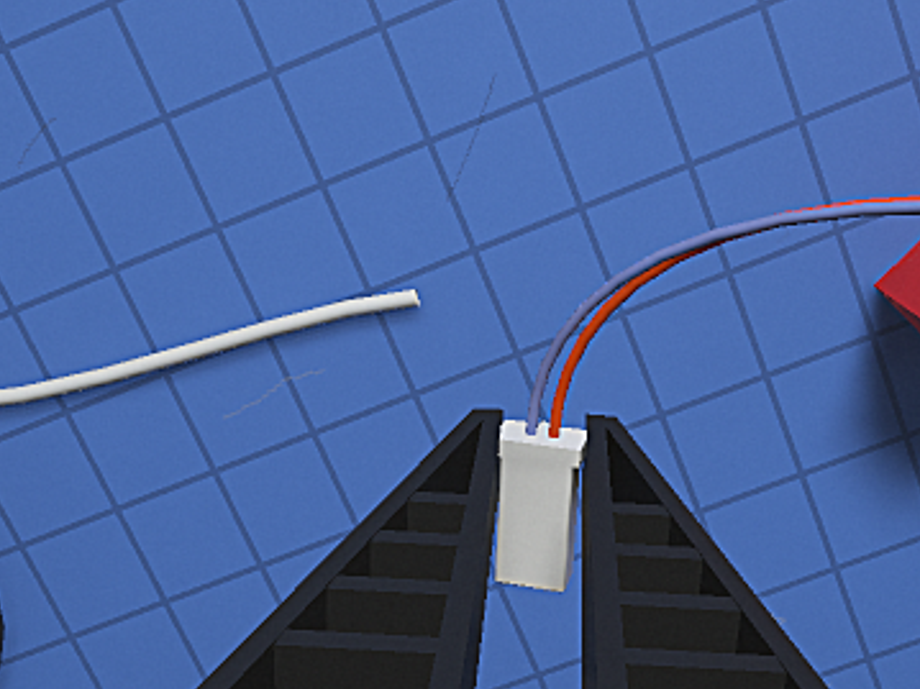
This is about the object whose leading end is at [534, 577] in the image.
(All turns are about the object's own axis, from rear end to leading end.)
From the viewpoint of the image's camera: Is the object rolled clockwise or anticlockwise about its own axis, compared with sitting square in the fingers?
Clockwise
